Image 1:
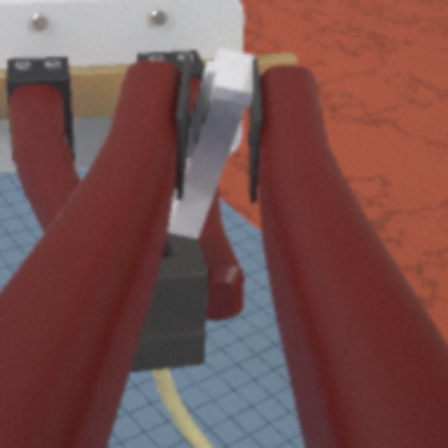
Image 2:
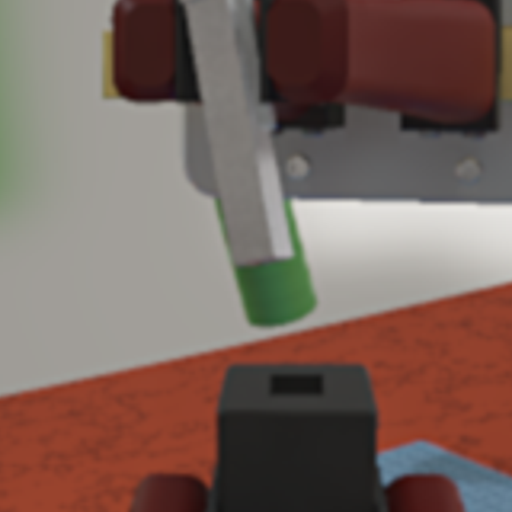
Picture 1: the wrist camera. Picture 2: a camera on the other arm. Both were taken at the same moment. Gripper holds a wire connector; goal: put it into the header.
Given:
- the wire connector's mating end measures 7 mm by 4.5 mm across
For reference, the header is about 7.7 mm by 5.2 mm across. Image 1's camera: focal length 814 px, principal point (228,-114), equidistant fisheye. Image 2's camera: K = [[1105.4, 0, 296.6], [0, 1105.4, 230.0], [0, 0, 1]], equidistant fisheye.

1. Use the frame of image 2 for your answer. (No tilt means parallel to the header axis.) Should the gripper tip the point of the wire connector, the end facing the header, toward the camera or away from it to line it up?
Away from it
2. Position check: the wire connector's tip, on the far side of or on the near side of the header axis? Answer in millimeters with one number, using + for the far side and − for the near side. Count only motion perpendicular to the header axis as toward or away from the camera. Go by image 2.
7.8
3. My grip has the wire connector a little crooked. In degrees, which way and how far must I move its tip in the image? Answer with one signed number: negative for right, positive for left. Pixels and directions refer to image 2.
10°
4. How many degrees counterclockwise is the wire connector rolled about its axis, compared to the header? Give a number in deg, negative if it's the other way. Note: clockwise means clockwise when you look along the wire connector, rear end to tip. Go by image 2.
-13
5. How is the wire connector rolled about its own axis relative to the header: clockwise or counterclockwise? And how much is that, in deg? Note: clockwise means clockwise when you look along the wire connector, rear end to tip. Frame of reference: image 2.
clockwise, 13°
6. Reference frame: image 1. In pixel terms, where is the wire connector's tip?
(184,219)
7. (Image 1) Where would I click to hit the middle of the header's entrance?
(154,243)
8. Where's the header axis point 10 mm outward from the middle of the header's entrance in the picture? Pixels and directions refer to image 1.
(154,196)
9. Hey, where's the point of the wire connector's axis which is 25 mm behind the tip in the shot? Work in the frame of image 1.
(226,96)
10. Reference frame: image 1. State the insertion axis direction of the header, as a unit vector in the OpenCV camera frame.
[-0.04, 0.97, 0.25]
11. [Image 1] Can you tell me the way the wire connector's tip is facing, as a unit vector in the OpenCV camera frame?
[-0.26, 0.89, 0.38]
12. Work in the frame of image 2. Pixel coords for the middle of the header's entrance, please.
(297,384)
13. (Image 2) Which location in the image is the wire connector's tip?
(263,262)
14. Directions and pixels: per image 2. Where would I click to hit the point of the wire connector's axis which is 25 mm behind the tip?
(220,28)
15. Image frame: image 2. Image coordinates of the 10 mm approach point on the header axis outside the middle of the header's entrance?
(297,283)
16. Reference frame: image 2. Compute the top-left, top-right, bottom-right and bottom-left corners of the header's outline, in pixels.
(271,374), (323,374), (324,395), (269,395)
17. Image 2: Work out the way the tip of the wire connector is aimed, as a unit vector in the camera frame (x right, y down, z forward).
[0.18, 0.98, -0.06]
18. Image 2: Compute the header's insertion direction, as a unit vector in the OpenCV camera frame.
[0.00, 0.99, 0.13]
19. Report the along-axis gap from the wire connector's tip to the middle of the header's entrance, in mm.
10.8 mm
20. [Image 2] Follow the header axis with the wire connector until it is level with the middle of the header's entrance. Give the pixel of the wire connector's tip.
(264,364)
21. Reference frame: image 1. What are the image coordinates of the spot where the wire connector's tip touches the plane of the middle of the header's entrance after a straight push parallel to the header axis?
(183,272)
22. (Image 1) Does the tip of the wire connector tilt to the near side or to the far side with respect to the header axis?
far side
